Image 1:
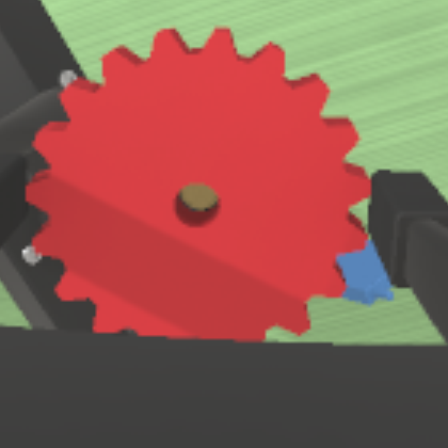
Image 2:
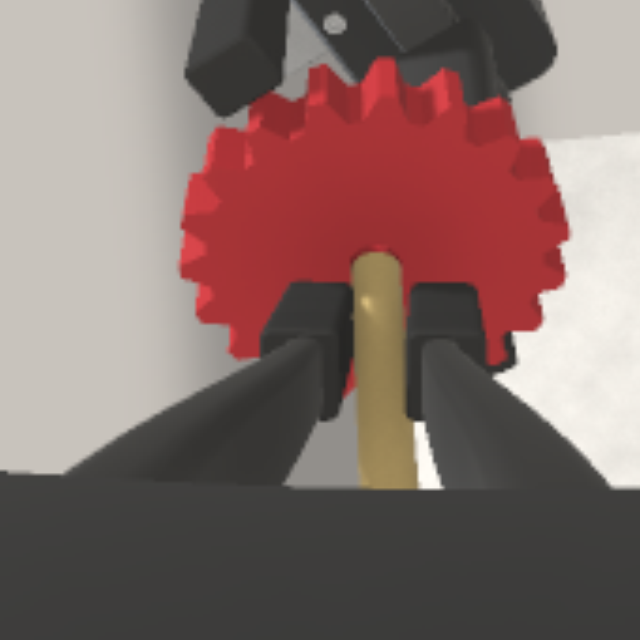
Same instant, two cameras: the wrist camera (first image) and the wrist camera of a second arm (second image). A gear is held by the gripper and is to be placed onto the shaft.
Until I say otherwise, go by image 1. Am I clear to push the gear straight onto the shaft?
Yes. It's lined up and straight, so slide it straight on.
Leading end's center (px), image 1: x=199, y=190
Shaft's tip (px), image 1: x=200, y=190
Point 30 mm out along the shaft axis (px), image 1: x=186, y=246
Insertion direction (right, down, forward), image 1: [0.01, -0.14, 0.99]
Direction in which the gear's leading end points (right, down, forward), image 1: [0.01, -0.14, 0.99]
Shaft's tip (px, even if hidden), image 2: x=375, y=267
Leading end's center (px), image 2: x=375, y=265
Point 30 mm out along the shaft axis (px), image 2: x=368, y=139
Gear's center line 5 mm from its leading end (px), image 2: x=373, y=241
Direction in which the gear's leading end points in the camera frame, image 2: [0.07, 0.59, -0.80]
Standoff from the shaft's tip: 0.4 mm
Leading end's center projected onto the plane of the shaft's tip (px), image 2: x=375, y=267
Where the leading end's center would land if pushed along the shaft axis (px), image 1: x=200, y=190
